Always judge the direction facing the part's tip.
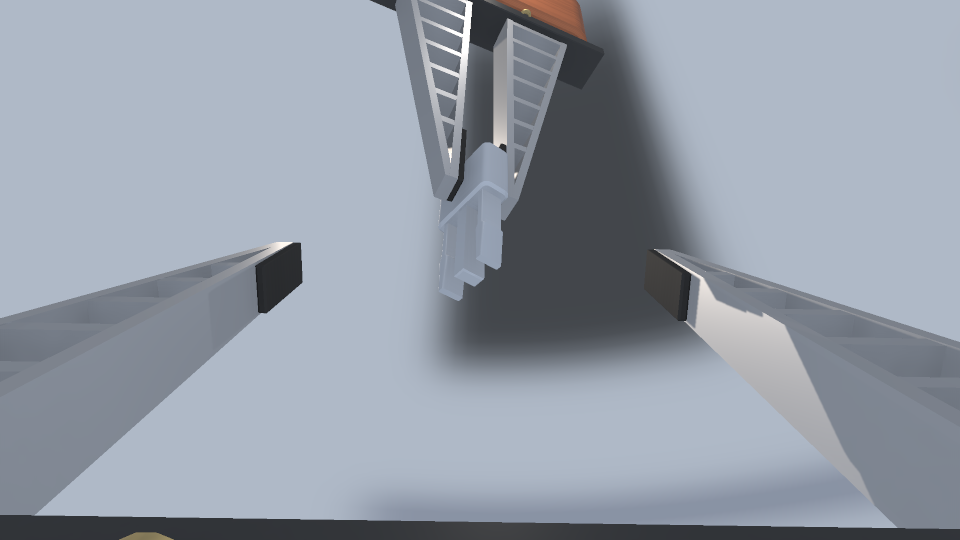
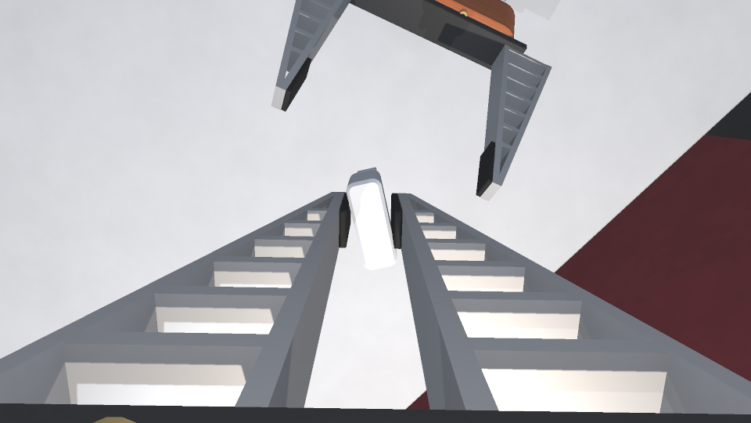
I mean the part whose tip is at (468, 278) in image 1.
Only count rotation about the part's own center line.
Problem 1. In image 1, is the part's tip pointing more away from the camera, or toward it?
toward
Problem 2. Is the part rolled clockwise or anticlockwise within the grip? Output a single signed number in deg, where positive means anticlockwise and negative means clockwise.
-14
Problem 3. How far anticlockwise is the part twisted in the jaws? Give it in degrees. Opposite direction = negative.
-14
